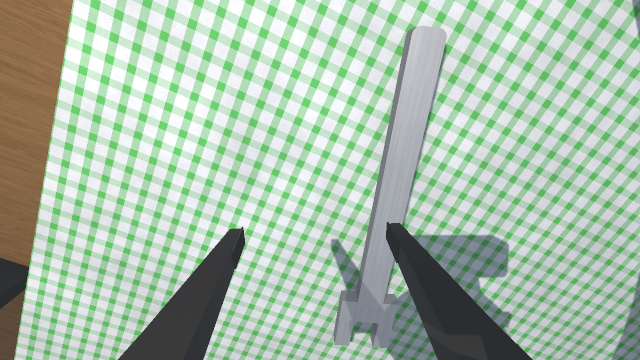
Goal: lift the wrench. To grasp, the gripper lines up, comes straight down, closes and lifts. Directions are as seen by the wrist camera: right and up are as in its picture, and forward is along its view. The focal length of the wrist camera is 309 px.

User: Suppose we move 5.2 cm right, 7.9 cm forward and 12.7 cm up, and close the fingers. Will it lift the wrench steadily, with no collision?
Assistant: No.
